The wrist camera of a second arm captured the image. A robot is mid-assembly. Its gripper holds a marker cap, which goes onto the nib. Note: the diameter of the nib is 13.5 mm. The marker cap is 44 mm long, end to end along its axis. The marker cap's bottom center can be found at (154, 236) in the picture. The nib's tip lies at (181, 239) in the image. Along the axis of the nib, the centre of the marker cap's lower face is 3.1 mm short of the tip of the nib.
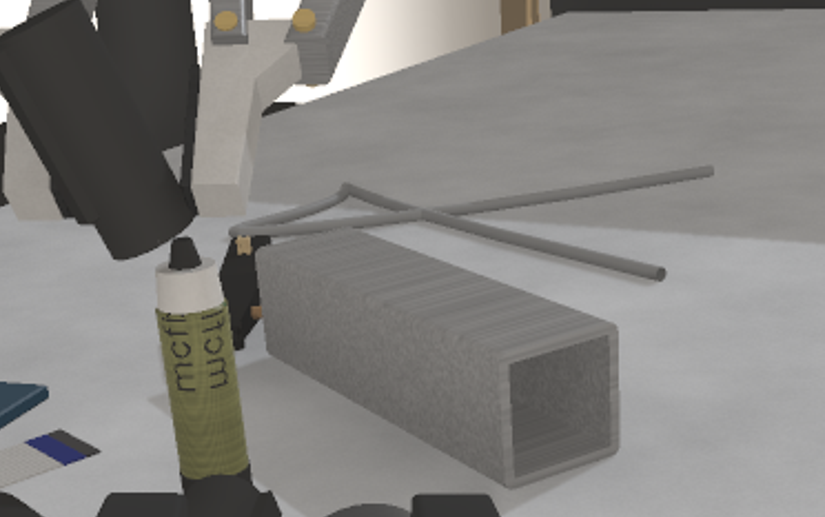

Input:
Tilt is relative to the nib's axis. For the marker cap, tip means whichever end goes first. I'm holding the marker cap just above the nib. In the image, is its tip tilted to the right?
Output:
Yes

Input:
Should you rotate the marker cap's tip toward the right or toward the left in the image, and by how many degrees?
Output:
Toward the left, 20°

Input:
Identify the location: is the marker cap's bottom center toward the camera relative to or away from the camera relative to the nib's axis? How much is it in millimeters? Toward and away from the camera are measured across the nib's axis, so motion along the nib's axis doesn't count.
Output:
Toward, 7.5 mm

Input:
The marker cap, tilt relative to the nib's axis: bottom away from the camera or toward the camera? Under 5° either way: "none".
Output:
none

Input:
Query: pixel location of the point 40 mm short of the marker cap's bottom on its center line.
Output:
(47, 43)

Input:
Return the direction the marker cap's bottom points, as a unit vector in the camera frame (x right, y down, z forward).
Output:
[0.42, 0.79, 0.44]

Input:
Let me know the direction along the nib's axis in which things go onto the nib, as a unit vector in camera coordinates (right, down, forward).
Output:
[0.09, 0.90, 0.42]

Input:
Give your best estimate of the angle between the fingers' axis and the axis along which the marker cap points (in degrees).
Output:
57°

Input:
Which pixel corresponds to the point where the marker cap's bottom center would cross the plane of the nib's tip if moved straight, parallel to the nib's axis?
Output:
(156, 252)

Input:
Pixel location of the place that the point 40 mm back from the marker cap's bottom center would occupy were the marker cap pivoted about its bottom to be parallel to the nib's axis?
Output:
(121, 20)
